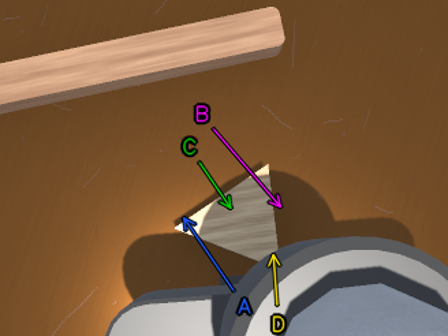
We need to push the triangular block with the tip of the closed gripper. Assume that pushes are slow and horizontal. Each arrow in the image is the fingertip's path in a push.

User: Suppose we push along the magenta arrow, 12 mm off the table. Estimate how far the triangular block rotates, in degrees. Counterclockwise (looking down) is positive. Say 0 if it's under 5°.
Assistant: -52
